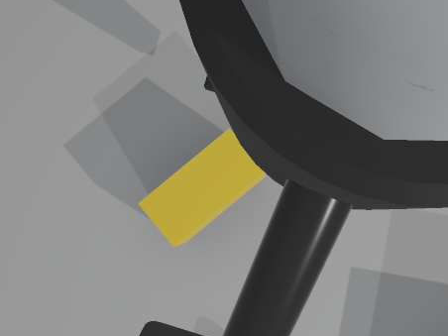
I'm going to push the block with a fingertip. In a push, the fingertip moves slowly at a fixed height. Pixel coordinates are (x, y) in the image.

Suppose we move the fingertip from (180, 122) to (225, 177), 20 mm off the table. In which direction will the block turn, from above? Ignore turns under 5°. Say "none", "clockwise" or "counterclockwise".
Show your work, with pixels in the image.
In the image, it goes mostly down.
The center of mass is at (206, 189).
The push's line passes right of the center of mass.
Pushing down, right of the center of mass, turns it clockwise.
Answer: clockwise
